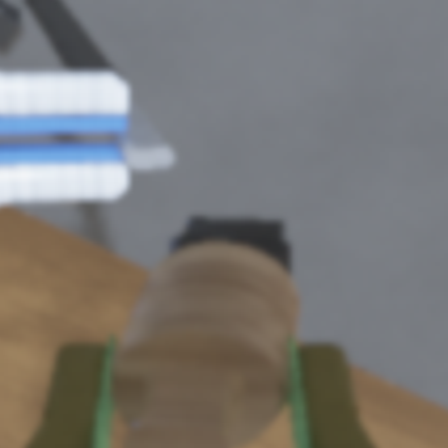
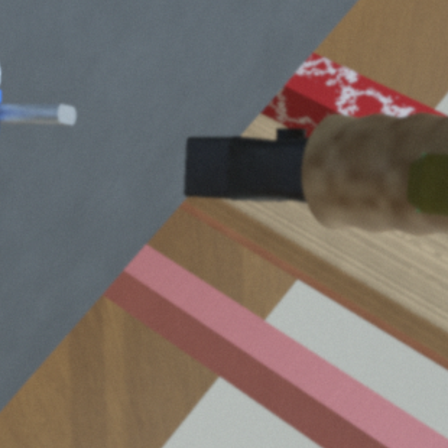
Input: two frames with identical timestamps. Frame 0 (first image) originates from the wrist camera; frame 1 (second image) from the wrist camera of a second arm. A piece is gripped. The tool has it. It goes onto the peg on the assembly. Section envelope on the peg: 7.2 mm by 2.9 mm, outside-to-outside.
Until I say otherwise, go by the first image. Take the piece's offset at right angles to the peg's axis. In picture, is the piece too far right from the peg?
Yes
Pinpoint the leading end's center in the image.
(236, 248)
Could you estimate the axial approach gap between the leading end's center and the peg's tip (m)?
0.021 m
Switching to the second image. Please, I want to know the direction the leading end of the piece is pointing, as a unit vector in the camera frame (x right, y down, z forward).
[-0.67, -0.04, 0.74]
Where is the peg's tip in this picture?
(67, 114)
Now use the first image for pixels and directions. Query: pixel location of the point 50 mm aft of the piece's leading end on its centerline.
(190, 408)
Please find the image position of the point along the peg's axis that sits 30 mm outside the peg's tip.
(193, 221)
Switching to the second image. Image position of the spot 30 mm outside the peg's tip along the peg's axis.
(263, 116)
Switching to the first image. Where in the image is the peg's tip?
(150, 158)
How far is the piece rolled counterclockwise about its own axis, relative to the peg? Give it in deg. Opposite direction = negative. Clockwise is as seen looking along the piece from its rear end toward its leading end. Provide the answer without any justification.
1
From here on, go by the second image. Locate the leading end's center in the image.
(209, 168)
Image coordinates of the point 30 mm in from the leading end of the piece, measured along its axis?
(404, 173)
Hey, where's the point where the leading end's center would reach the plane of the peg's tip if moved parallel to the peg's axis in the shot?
(84, 163)
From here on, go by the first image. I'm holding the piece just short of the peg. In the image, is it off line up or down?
down
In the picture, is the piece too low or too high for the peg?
It's too low in the picture.
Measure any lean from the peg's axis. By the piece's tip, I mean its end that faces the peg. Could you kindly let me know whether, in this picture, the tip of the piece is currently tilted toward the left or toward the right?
The tip is tilted toward the right.
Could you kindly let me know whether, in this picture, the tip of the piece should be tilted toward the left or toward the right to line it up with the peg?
The tip should be tilted toward the left.
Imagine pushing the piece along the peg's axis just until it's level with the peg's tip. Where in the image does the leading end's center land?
(203, 203)
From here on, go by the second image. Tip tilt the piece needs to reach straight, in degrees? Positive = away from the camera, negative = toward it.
-19°
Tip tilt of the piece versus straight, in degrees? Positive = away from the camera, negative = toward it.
+19°
